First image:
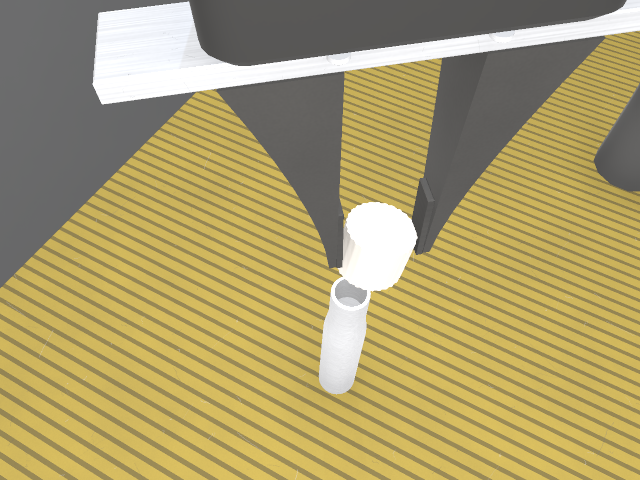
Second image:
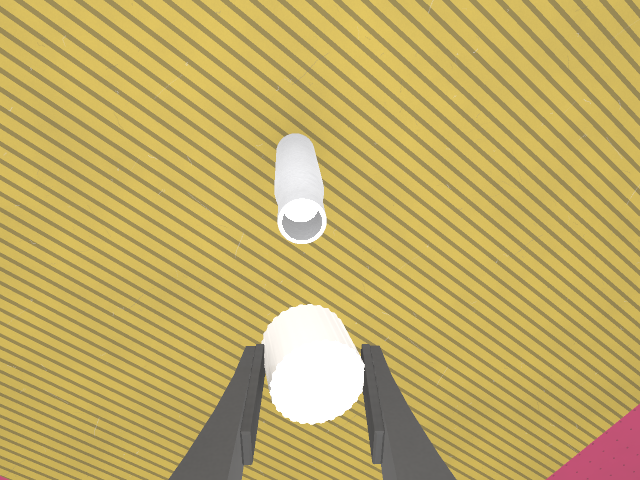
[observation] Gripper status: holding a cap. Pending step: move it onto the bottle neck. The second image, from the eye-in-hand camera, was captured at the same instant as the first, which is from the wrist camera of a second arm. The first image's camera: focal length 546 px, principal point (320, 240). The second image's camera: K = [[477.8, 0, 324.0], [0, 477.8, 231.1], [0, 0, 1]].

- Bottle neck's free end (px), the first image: (350, 292)
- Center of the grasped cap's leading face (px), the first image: (368, 263)
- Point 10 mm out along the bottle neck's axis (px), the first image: (352, 281)
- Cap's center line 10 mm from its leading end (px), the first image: (375, 246)
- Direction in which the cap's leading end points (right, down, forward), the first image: [-0.17, 0.64, 0.75]
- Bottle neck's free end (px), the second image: (302, 222)
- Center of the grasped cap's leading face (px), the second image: (304, 342)
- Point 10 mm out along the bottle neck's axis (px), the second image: (303, 232)
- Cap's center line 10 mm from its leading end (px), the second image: (311, 362)
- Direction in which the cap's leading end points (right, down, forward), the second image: [-0.23, -0.31, 0.92]
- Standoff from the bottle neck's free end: 52.3 mm
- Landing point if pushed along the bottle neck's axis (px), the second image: (298, 262)
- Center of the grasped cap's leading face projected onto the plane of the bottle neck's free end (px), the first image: (355, 325)

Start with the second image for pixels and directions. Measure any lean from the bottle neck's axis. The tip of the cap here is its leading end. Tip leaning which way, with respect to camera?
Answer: Away from the camera.

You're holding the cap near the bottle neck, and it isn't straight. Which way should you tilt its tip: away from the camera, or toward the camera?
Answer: toward

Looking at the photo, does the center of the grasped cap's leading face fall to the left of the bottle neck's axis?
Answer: Yes

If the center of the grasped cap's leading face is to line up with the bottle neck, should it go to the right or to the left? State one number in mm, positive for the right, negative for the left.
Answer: 2.5

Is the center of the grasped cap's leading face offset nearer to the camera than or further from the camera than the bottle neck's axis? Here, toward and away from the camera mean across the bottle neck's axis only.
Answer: Further

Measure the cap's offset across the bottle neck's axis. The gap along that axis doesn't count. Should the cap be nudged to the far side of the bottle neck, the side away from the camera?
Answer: No

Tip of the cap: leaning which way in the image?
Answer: Left

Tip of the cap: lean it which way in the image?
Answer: Right

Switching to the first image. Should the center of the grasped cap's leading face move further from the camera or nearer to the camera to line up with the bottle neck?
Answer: Further
